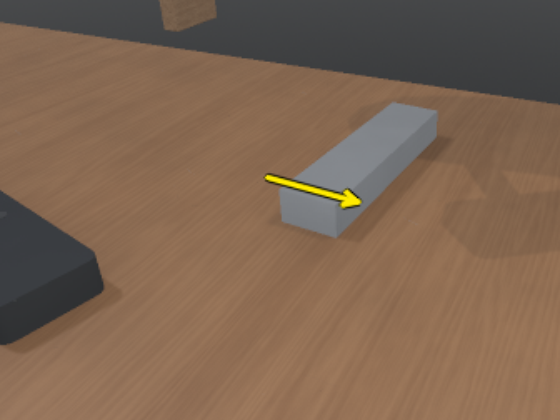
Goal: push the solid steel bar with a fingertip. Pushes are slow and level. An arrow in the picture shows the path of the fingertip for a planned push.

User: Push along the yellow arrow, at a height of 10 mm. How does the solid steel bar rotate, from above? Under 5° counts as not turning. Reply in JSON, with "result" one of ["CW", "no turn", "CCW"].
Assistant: {"result": "CCW"}
